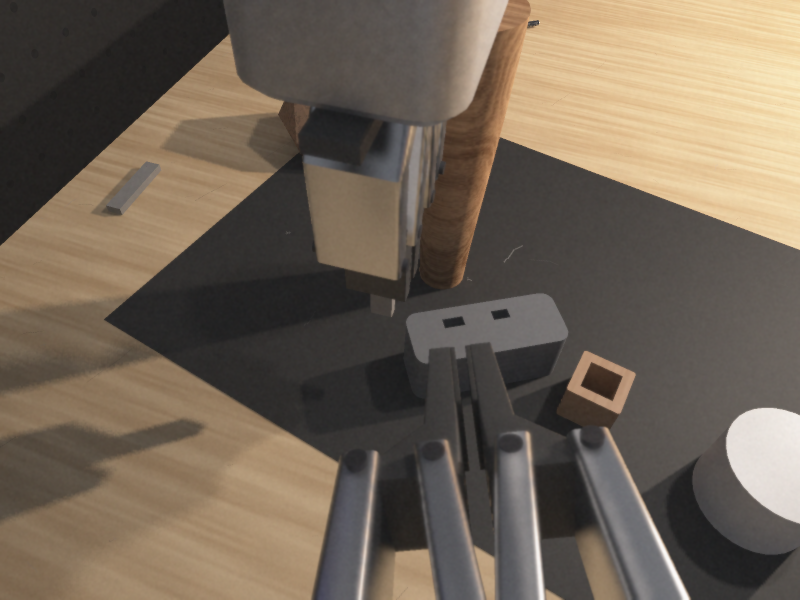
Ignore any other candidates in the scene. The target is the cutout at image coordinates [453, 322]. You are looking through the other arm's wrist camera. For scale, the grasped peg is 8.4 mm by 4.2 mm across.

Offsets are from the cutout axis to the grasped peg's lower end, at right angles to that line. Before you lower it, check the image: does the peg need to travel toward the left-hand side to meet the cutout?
No

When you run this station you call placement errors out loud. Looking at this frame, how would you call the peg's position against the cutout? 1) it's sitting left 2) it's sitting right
1

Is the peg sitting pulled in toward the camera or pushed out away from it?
Pulled in toward the camera, 10 mm.

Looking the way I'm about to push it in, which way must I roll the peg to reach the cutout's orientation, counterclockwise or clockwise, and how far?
Counterclockwise, 29°.
